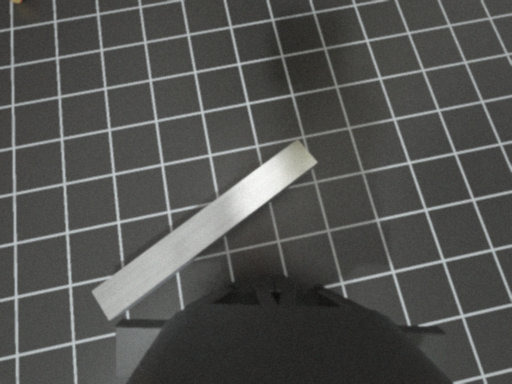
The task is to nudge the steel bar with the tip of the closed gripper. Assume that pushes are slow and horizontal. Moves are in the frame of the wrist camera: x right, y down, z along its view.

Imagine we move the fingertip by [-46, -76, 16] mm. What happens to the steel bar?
It slides, and turns counterclockwise by about 35° (seen from above).
